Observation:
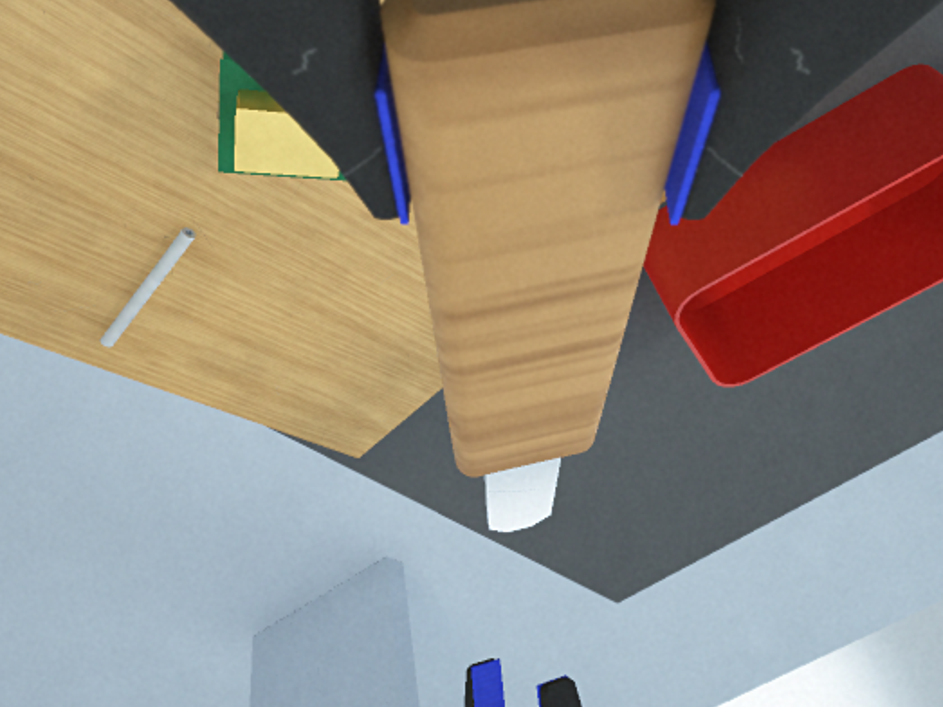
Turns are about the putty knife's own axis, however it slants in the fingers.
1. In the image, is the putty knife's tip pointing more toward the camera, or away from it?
Away

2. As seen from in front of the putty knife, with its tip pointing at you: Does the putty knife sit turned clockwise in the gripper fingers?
Yes
